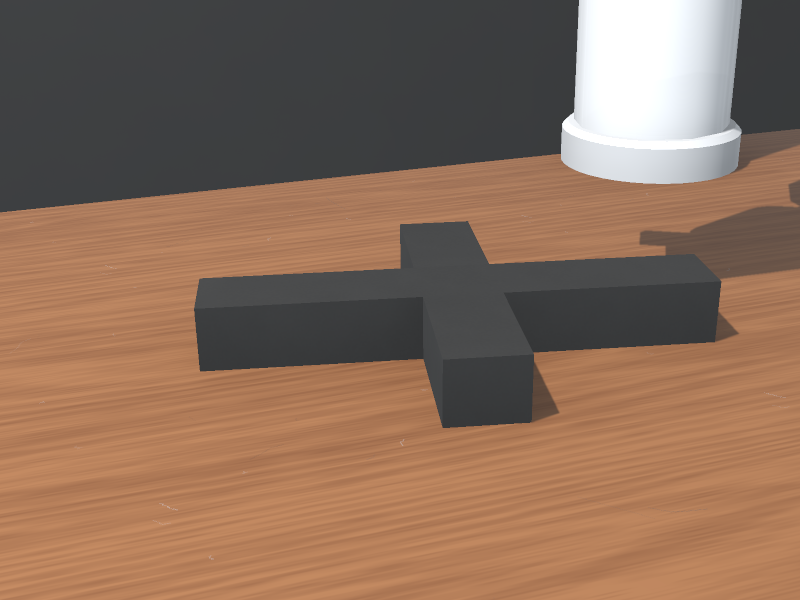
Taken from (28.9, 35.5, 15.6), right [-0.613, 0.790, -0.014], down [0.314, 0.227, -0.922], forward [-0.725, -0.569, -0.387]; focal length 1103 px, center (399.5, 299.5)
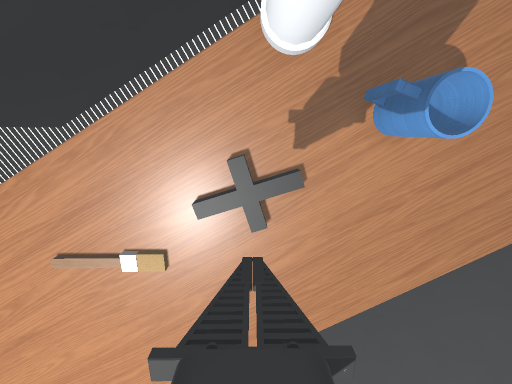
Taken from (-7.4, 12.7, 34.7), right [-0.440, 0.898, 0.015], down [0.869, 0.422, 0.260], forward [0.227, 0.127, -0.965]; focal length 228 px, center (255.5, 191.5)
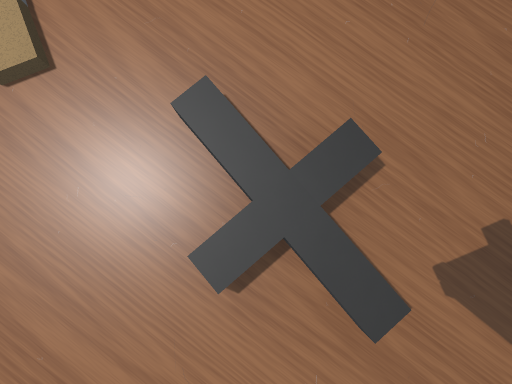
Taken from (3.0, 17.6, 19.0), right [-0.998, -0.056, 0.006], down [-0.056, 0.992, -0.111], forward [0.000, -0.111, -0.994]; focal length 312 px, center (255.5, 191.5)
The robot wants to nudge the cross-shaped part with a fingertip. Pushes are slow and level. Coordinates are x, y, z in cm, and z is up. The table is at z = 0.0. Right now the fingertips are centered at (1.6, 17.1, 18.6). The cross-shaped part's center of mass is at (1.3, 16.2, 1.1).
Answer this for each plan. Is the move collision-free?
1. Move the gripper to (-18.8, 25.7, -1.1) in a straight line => No
